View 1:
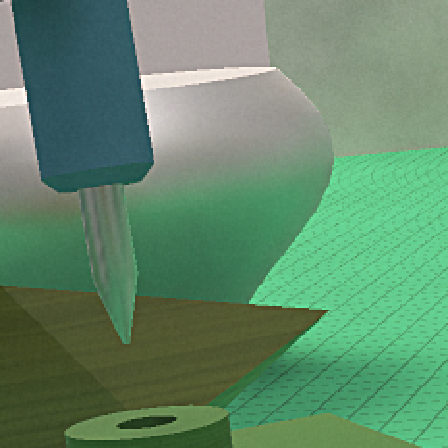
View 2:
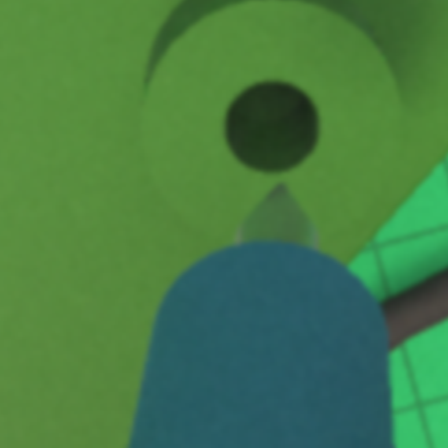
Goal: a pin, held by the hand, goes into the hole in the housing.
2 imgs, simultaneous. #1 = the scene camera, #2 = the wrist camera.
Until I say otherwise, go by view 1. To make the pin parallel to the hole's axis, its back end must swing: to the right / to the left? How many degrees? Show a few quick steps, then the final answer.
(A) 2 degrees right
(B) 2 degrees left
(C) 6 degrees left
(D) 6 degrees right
Tip at (126, 344)
30 mm back along its center line: (88, 115)
If it were straight, that would be at (96, 114)
The difference has a component of 8.6 px to the left
At about 7.85 px/mm, that's 8.6 / 7.85 = 1.1 mm
Its back end leans asin(1.1 / 30) = 2° that way, so its tip points to the right
Answer: A

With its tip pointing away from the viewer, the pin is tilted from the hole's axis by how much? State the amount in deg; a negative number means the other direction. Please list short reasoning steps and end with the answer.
If it were straight, the pin would be seen about 82° from end-on
It's seen about 89° from end-on
Its back end leans 89 - 82 = 7° away from the viewer, so its tip points toward the viewer
Answer: -7

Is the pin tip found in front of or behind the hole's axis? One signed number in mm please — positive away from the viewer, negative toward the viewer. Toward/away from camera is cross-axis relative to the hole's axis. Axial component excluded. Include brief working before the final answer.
View 1: tip at (126, 344), hole at (146, 422)
View 2: tip at (281, 188), hole at (272, 127)
Let g be the gap along the axis, d the offset away from view 1's camera, and s the offset to the right in view 1
s ≈ -1.3 mm
In view 1 it looks 10.4 mm out along the axis: 0.98 g + 0.18 d = 10.4
In view 2 it looks -0.1 mm across the axis (right is positive): -0.9 d - 0.43 s = -0.1
Solving: g = 10.5 mm, d = 0.7 mm
Answer: 0.7
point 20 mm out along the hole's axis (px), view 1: (127, 271)
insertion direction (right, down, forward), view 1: [0.10, 0.98, 0.18]
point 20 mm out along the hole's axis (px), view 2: (286, 214)
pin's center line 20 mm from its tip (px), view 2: (271, 325)
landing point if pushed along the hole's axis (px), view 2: (274, 144)
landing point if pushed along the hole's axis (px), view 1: (136, 422)
